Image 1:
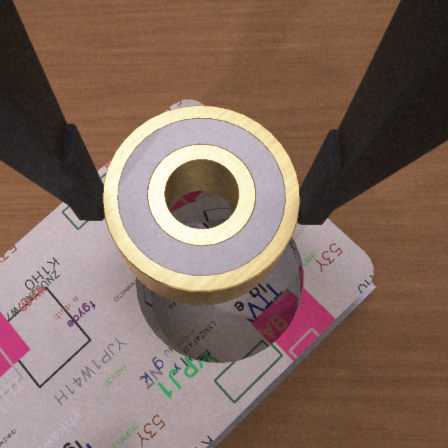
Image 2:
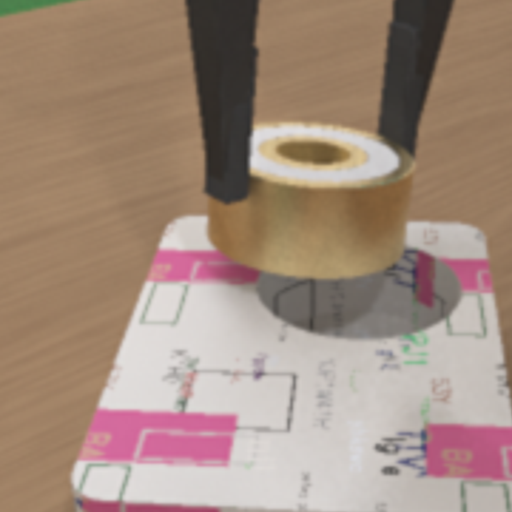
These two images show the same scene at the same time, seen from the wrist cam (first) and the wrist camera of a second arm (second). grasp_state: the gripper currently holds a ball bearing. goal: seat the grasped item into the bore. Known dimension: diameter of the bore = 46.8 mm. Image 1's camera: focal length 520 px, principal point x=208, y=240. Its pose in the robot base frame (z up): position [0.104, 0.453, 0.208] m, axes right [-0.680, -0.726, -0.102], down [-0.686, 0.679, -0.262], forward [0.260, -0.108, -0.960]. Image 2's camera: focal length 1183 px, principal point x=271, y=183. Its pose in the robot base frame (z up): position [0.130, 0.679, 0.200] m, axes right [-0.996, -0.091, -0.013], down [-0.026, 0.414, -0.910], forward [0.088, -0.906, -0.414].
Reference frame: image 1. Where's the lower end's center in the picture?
x=201, y=220

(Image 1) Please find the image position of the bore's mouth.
x=218, y=276

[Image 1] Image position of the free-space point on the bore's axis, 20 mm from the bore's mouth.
x=211, y=260

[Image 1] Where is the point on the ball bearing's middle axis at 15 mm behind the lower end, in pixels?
x=201, y=201

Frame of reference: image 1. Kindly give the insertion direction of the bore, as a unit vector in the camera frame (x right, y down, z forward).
[0.10, 0.26, 0.96]

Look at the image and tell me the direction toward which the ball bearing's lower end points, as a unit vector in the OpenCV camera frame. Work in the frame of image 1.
[-0.02, 0.27, 0.96]

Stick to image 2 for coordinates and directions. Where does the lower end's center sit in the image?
x=305, y=237

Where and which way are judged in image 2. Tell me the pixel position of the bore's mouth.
x=358, y=285

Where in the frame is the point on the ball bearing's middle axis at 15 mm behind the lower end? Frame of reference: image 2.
x=311, y=176

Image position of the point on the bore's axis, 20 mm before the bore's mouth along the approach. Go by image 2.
x=360, y=206

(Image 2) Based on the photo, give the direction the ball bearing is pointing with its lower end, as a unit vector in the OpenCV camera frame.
[-0.07, 0.94, 0.33]

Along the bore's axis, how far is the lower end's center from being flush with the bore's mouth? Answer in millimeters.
8.5 mm

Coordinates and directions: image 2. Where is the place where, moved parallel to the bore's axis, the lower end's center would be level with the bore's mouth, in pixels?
x=305, y=269

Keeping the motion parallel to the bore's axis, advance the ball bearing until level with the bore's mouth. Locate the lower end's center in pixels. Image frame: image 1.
x=204, y=229

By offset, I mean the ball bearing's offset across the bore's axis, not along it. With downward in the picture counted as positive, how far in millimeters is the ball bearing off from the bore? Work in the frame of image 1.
-13.7 mm

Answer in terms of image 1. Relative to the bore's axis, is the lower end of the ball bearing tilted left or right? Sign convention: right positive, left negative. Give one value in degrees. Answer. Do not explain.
-7

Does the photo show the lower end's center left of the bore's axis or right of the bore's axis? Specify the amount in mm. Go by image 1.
3.8 mm left

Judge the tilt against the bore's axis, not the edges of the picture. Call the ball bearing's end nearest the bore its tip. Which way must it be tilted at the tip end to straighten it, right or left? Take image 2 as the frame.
right

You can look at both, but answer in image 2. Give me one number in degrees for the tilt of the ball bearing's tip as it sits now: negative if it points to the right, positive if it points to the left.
+5°
